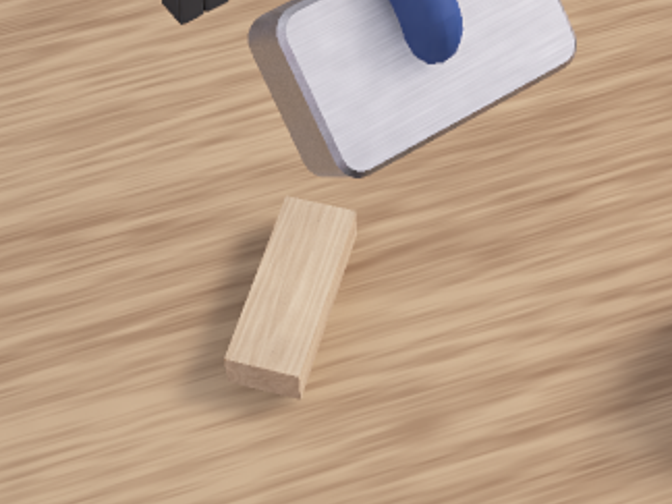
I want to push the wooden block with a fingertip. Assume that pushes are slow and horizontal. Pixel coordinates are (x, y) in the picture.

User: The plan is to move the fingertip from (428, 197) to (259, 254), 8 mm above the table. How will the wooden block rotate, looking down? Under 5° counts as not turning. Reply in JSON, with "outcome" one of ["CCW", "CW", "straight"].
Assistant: {"outcome": "CCW"}
